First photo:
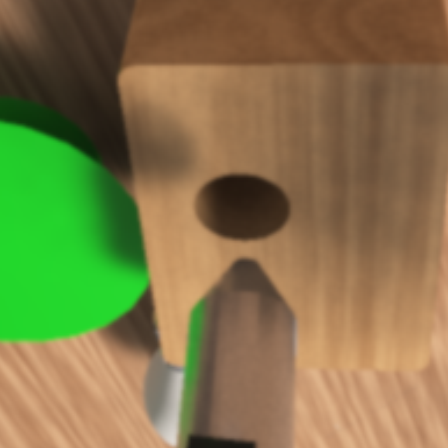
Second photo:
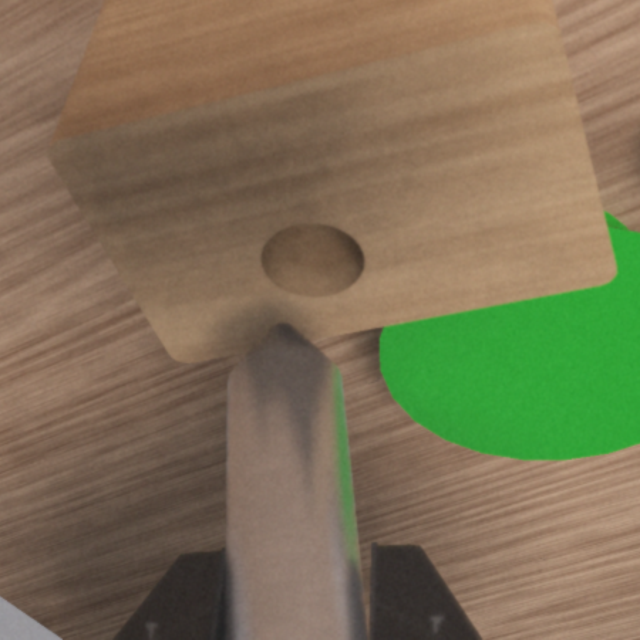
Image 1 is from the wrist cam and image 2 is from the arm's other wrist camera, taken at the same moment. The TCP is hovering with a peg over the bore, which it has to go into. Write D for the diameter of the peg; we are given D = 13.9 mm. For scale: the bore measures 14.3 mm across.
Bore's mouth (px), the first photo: (242, 208)
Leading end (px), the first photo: (246, 266)
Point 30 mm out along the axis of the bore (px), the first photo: (229, 387)
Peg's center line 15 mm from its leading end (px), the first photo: (240, 368)
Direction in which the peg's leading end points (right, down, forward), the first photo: [0.07, -0.70, 0.71]
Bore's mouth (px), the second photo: (312, 261)
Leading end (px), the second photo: (282, 333)
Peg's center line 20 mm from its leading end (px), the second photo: (288, 468)
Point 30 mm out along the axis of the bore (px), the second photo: (301, 448)
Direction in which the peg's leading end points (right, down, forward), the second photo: [-0.06, -0.57, 0.82]
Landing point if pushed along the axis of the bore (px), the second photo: (288, 258)
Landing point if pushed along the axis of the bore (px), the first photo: (250, 194)

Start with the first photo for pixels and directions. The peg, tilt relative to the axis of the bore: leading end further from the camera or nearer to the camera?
Nearer

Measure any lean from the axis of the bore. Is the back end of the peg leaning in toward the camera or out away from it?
away

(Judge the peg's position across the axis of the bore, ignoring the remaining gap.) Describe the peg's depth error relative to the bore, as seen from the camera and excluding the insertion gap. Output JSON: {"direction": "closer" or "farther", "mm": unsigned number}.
{"direction": "closer", "mm": 3.1}
